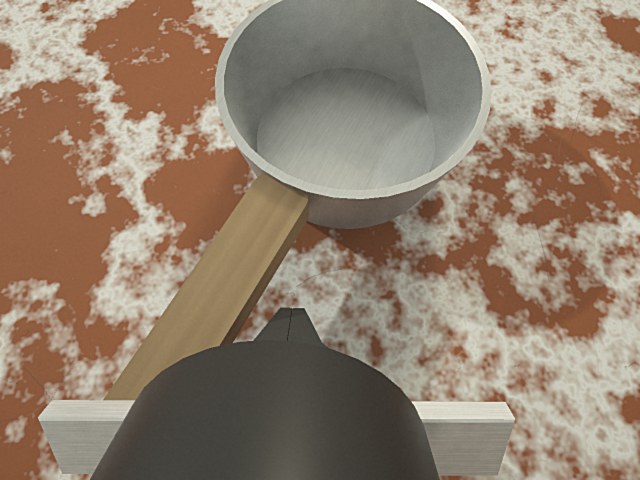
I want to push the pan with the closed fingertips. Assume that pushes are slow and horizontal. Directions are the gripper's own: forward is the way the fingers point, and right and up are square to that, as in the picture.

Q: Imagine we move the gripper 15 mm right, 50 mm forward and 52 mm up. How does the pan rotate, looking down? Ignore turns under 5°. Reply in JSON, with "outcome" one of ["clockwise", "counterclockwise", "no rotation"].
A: {"outcome": "no rotation"}

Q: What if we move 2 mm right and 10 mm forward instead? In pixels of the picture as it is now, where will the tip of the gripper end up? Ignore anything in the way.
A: [299, 304]
